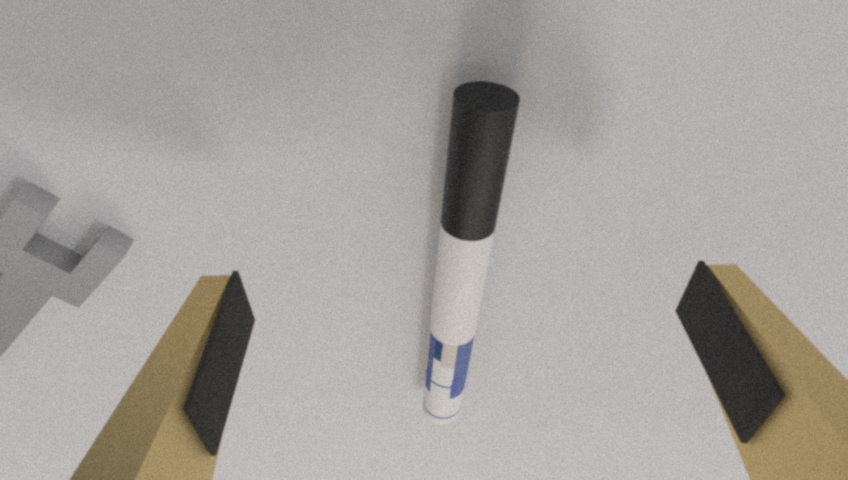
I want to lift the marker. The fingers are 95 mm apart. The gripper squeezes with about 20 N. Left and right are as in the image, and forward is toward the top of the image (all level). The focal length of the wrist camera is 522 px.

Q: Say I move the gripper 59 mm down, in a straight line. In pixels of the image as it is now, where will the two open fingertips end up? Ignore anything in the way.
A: (293, 150) and (608, 144)

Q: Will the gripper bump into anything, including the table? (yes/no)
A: yes

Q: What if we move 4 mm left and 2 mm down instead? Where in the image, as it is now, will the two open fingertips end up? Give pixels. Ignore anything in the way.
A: (231, 290) and (665, 280)

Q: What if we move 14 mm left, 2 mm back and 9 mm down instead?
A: (200, 272) and (608, 263)

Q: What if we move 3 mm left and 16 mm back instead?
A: (250, 341) and (651, 332)

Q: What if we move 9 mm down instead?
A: (254, 267) and (669, 259)
